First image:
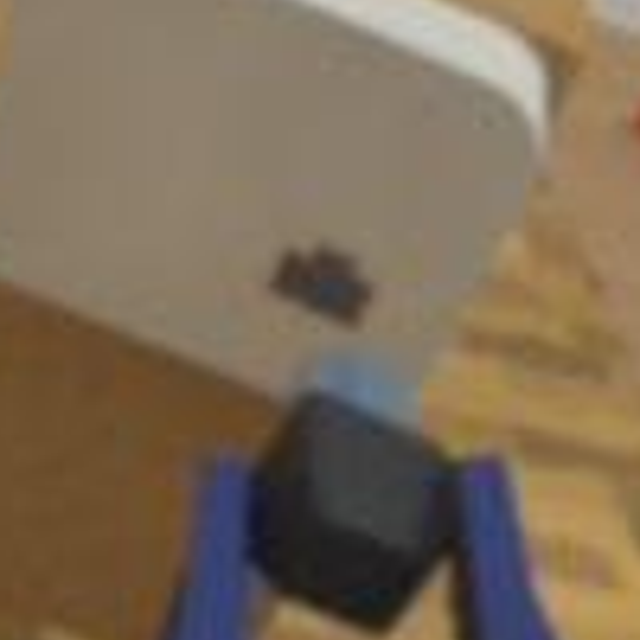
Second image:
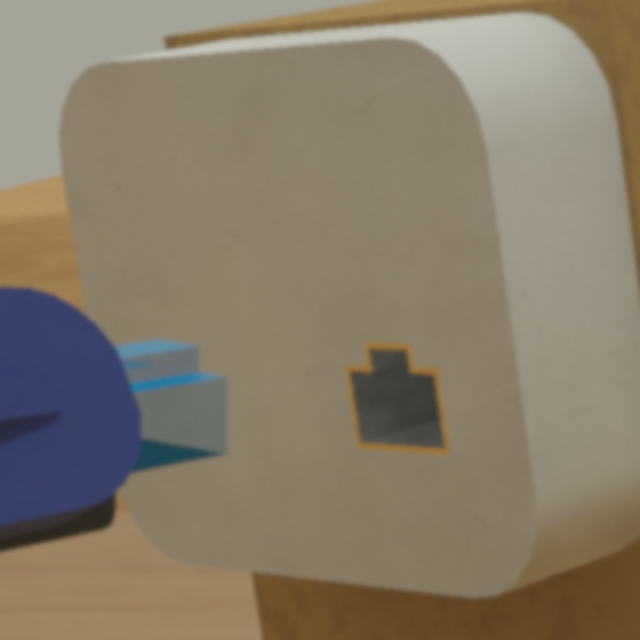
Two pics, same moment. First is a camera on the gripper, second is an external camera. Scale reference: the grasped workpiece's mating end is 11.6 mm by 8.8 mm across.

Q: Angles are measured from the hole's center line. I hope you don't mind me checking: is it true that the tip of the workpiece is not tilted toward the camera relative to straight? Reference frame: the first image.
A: Yes
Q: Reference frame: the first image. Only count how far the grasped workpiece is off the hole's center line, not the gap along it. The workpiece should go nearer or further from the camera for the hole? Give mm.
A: Further, 5.5 mm.
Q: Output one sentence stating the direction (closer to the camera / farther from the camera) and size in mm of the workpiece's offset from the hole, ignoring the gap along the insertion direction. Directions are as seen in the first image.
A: The workpiece is 5.5 mm closer to the camera.
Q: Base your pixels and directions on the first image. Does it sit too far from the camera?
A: No.
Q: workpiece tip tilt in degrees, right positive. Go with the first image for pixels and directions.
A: -8.1
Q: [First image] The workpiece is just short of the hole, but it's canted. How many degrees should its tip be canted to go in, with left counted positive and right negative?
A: -8.1°
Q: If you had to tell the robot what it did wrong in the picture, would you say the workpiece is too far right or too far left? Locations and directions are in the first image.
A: I'd say it's too far right.
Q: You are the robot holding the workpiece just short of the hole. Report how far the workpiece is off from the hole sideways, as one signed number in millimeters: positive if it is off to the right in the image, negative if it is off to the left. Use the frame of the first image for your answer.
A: +5.2 mm
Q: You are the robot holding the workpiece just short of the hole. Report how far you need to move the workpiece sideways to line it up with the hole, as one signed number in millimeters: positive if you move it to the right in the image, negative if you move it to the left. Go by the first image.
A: -5.2 mm
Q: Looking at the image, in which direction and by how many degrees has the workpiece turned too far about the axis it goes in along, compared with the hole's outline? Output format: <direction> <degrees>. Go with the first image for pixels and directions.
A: clockwise 6.6
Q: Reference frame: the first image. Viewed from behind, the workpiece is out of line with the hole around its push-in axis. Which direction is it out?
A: Clockwise
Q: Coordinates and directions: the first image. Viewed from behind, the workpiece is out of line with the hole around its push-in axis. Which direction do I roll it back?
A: Counterclockwise
